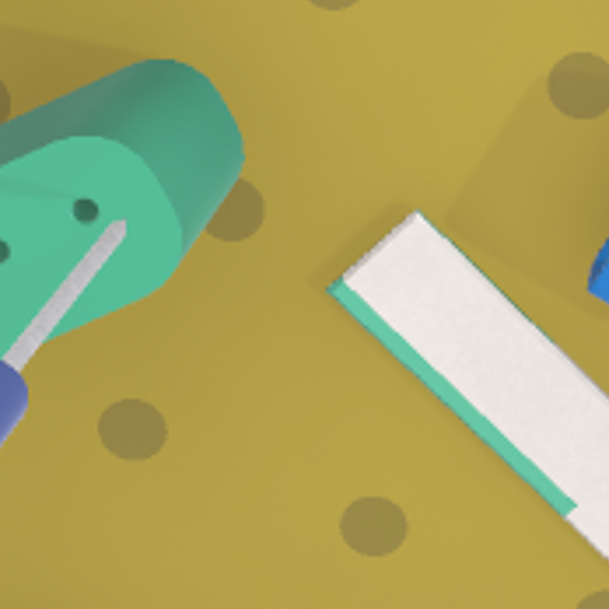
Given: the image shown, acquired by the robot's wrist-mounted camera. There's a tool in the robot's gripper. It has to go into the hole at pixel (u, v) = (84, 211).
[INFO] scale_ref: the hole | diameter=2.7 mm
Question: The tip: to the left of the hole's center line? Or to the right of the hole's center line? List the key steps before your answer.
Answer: Tip at (125, 220), hole at (84, 211)
Gap along the axis ≈ 3.1 mm
Pushed straight in, it lands at (134, 209)
Its miss has a component of 50.2 px to the right
Scale that way ≈ 9.75 px/mm
Offset = 50.2 / 9.75 = 5.1 mm
Answer: right
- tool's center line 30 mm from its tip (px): (24, 347)
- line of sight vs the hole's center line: 27 degrees
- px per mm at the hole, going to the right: 9.8
